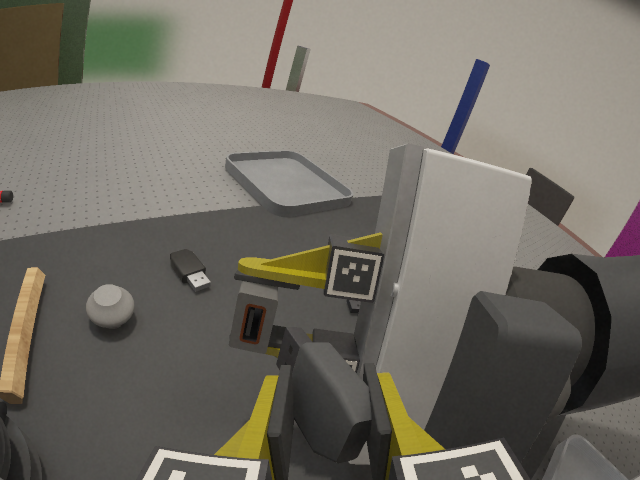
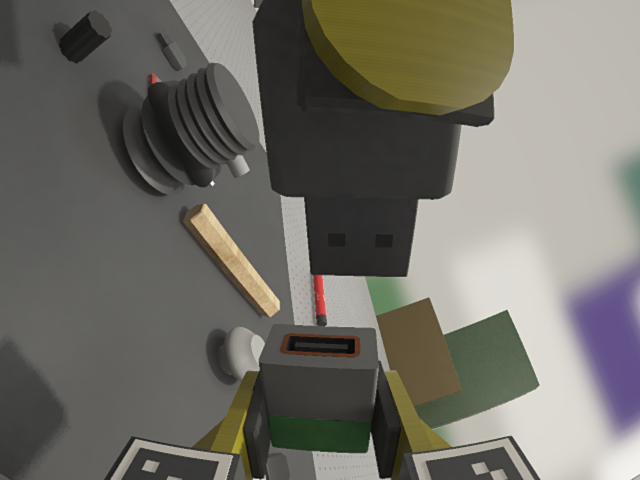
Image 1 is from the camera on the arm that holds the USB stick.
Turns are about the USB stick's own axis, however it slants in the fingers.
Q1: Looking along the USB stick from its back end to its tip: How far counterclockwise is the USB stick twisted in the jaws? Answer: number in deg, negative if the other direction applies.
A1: -19

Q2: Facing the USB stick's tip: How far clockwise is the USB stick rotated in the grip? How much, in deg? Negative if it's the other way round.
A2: -19
